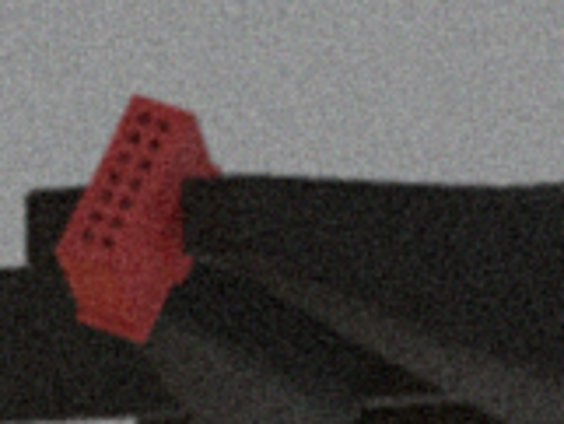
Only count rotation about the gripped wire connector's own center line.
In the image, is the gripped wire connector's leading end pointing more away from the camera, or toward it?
toward

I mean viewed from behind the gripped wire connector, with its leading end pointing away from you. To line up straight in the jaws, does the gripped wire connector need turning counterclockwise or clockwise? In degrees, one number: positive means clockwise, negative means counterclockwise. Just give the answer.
19

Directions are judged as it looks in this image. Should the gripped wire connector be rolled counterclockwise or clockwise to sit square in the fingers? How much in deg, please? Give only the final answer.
counterclockwise, 19 degrees

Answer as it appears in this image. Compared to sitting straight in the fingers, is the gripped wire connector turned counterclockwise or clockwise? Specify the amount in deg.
clockwise, 19 degrees

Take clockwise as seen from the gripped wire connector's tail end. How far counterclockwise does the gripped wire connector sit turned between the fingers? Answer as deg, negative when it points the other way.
19
